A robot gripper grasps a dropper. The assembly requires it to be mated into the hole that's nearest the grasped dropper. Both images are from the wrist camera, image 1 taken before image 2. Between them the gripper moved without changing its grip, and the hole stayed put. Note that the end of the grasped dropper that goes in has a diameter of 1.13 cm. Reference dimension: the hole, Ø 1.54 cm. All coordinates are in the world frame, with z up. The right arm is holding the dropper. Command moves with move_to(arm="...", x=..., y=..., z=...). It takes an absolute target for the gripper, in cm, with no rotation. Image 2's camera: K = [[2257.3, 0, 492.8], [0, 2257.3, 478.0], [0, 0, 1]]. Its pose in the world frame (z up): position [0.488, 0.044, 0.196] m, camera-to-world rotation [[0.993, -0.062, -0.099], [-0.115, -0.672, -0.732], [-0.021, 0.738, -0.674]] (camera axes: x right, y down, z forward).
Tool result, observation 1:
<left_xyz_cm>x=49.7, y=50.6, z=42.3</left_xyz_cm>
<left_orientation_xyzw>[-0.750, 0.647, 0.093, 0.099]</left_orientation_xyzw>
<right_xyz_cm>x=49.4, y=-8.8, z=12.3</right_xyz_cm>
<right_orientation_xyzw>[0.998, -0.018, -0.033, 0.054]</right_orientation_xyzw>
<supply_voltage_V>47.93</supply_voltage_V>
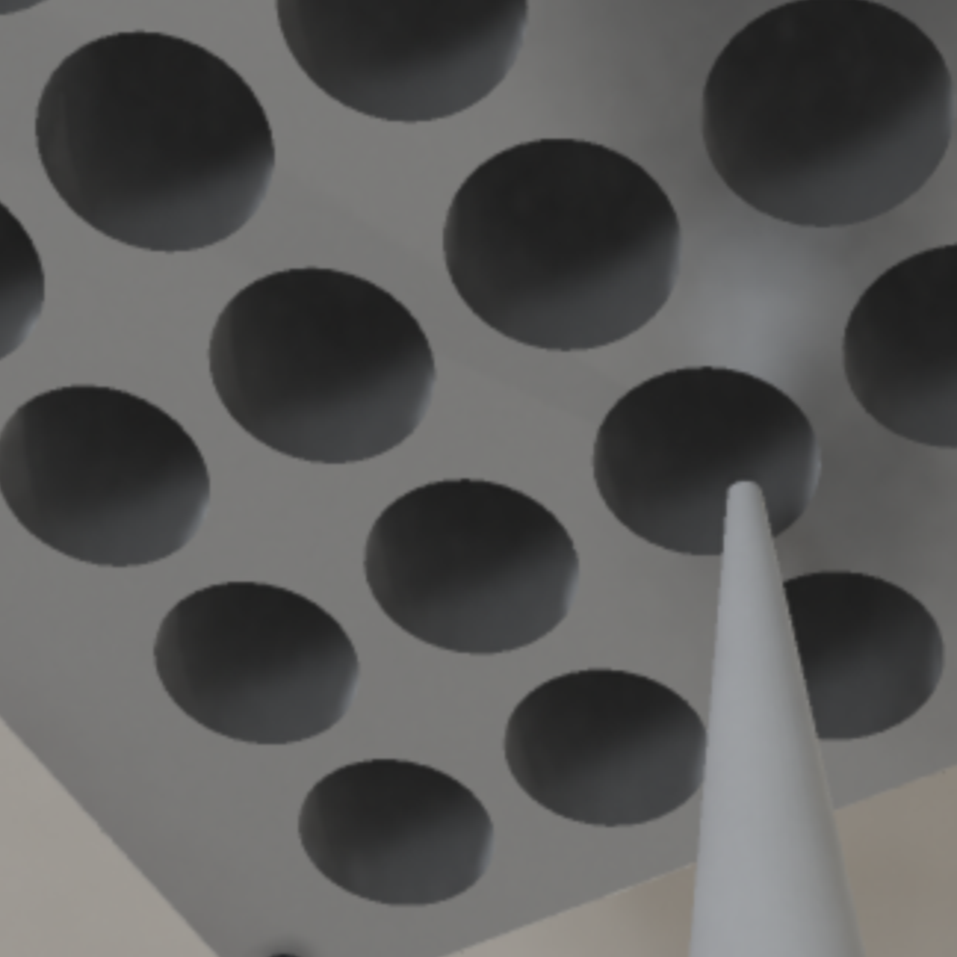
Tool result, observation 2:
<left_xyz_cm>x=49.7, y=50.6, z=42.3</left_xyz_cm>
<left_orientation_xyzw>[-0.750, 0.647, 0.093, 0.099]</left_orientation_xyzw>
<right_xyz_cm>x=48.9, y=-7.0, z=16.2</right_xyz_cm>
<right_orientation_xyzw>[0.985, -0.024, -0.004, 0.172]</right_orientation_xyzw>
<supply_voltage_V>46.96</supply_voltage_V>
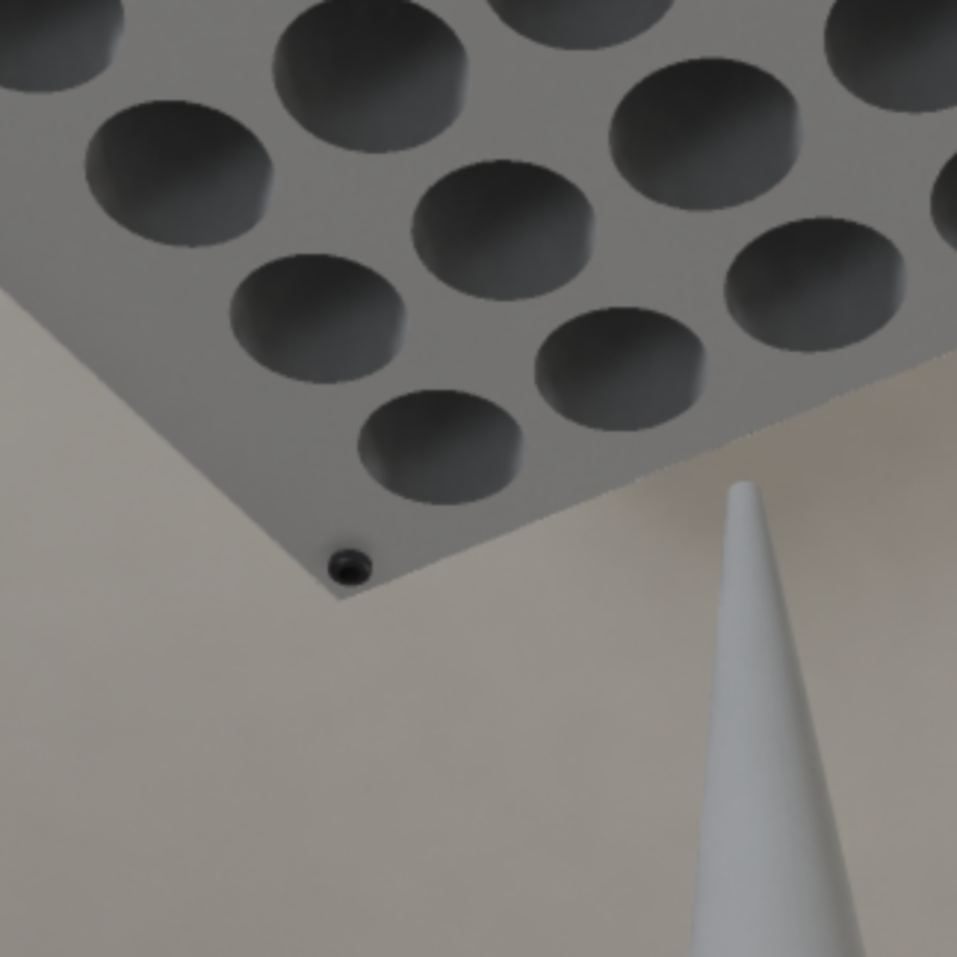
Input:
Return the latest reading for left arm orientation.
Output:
[-0.750, 0.647, 0.093, 0.099]
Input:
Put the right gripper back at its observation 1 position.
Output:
move_to(arm="right", x=49.4, y=-8.8, z=12.3)
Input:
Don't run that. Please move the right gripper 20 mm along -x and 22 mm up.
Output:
move_to(arm="right", x=46.9, y=-7.0, z=18.4)
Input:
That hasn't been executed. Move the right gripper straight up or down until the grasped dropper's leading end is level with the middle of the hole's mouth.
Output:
move_to(arm="right", x=48.9, y=-7.0, z=12.4)
